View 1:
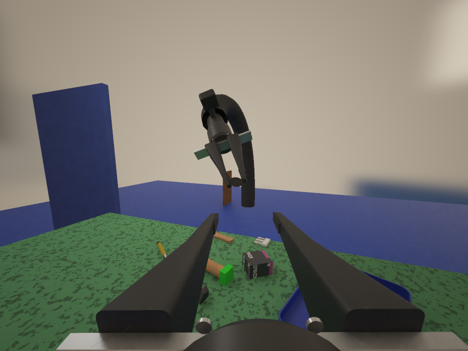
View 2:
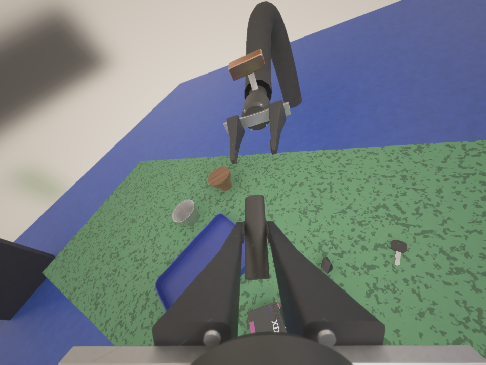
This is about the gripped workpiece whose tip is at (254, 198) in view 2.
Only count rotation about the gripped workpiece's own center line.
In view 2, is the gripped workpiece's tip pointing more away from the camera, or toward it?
Away
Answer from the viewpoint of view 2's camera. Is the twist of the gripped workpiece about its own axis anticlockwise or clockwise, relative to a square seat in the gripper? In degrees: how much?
27° anticlockwise
